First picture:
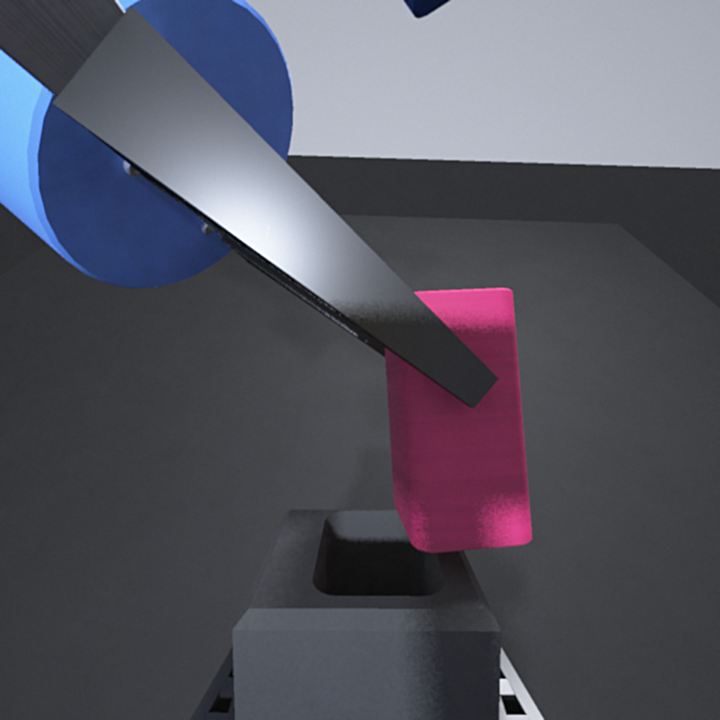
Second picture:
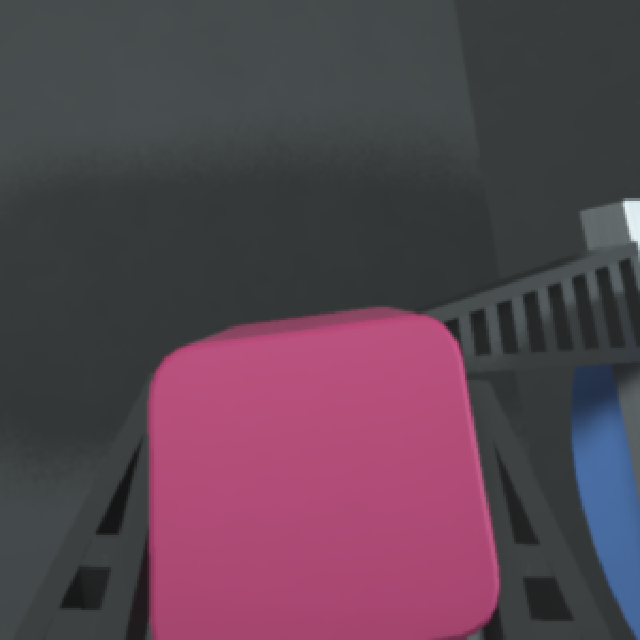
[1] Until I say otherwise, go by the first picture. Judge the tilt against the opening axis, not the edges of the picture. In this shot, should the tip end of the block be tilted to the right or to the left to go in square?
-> It should be tilted to the left.

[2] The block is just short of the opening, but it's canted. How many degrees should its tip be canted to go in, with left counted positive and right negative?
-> +4°

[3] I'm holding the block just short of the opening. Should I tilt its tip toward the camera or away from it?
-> Away from the camera.

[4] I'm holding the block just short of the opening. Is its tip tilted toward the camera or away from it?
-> Toward the camera.

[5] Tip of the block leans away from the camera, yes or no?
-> No

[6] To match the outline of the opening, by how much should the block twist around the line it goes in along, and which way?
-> Clockwise, 4°.

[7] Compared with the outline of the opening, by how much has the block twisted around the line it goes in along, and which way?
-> Anticlockwise, 4°.

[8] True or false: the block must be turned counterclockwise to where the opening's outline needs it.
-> False

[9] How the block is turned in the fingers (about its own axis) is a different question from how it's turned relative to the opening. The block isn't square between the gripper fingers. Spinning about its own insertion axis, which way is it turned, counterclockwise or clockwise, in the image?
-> counterclockwise

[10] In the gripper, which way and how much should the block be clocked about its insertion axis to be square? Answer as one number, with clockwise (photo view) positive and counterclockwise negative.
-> 8°

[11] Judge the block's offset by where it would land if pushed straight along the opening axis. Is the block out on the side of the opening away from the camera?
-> Yes

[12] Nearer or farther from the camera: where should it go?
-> nearer

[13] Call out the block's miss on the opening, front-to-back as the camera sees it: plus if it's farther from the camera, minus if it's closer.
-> +3.9 mm

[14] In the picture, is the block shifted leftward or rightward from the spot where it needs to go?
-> It's shifted rightward.

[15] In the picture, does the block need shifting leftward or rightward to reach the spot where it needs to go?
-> It needs shifting leftward.

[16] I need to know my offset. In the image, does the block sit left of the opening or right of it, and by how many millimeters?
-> Right of it, 19.0 mm
